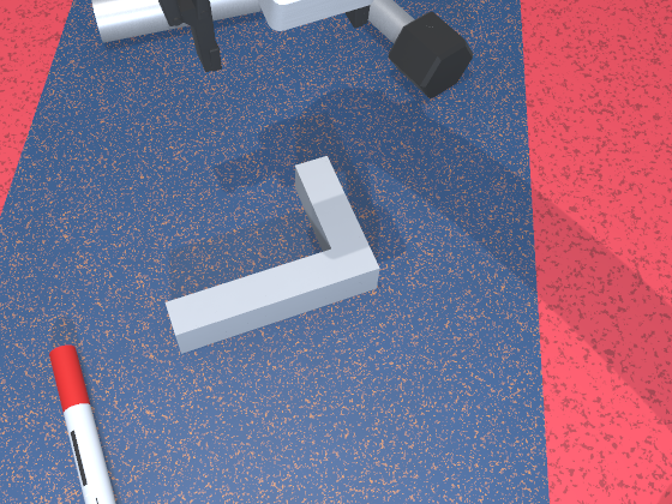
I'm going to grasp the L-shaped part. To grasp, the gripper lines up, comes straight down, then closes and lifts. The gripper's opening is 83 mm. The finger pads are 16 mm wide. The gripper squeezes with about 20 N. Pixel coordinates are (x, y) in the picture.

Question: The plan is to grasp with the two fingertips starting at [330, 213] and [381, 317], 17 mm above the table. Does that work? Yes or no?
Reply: No
